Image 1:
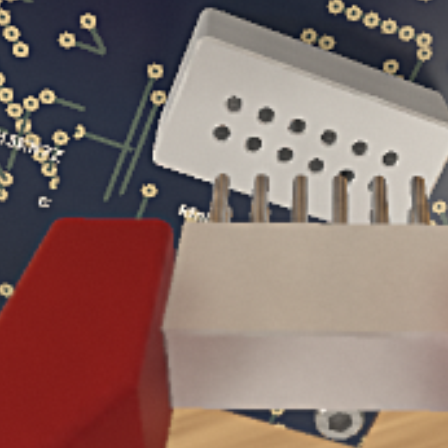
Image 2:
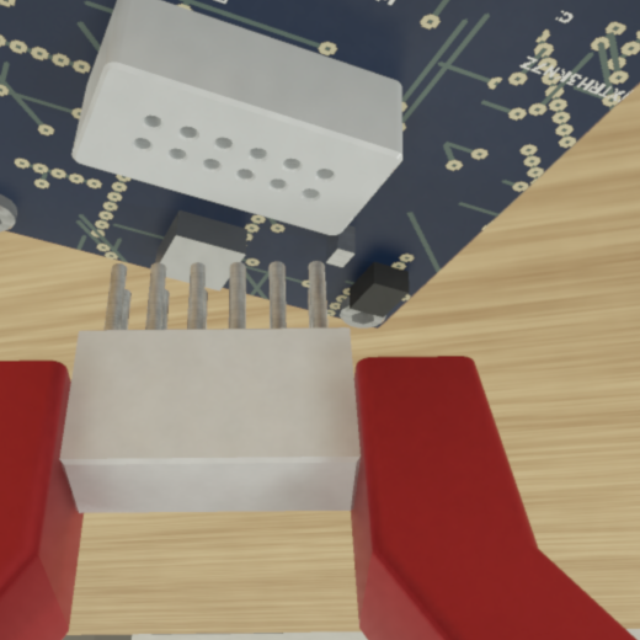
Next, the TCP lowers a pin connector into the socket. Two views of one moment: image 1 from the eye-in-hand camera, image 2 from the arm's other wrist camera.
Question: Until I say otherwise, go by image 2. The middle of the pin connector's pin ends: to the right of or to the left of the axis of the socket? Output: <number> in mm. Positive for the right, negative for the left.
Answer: -0.3
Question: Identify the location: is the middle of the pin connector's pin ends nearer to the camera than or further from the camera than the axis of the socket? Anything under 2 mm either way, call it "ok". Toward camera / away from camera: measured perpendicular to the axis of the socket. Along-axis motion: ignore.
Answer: ok
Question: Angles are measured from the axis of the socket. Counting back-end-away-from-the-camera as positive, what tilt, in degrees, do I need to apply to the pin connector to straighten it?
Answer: 9 degrees
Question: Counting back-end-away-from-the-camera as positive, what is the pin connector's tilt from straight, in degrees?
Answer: -9 degrees
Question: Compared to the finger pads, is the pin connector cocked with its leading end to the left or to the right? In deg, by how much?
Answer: 0°
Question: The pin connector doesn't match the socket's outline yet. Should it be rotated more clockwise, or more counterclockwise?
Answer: It should be rotated more clockwise.
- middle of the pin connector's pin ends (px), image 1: x=319, y=196
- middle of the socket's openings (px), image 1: x=307, y=146
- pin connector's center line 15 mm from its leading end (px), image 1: x=318, y=315
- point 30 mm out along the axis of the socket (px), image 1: x=329, y=321
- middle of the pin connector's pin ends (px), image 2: x=218, y=280
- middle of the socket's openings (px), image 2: x=234, y=160
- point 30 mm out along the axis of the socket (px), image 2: x=203, y=453
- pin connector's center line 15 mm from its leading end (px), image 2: x=214, y=421
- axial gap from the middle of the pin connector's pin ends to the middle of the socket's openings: 12.9 mm
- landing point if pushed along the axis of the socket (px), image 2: x=230, y=168
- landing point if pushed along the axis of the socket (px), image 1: x=311, y=136
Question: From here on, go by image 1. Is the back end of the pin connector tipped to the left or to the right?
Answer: left
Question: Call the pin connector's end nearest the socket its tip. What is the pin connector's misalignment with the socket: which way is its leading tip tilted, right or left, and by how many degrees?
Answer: Right, 5 degrees
